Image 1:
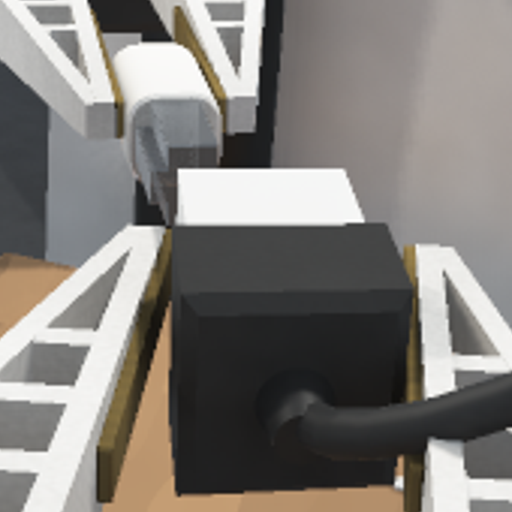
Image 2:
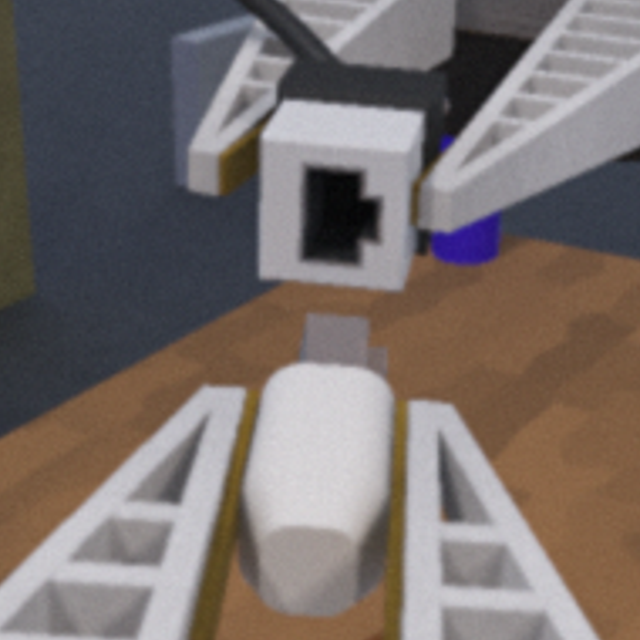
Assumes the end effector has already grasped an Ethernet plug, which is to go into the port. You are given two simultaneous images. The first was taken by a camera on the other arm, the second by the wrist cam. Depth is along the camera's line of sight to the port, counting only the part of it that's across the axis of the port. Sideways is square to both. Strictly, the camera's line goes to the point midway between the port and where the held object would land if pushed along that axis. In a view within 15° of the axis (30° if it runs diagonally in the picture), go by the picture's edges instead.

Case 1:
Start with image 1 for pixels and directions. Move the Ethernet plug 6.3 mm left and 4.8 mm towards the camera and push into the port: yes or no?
No. That move goes the wrong way. Tilt the Ethernet plug's tail end 5° right, pivoting on its tip. Shift the Ethernet plug 6.3 mm right and 4.8 mm towards the camera. Then slide it straight in.
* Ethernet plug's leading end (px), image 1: [192, 185]
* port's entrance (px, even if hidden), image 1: [257, 244]
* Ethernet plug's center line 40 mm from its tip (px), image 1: [150, 78]
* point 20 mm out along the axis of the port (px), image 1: [241, 172]
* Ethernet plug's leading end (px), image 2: [335, 364]
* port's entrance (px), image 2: [332, 215]
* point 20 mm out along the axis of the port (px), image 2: [304, 275]
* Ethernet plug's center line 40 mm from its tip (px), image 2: [310, 559]
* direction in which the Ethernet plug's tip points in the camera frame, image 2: [-0.02, -0.42, 0.91]
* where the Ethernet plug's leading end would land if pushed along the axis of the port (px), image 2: [372, 265]
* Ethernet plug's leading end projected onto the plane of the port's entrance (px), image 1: [209, 292]
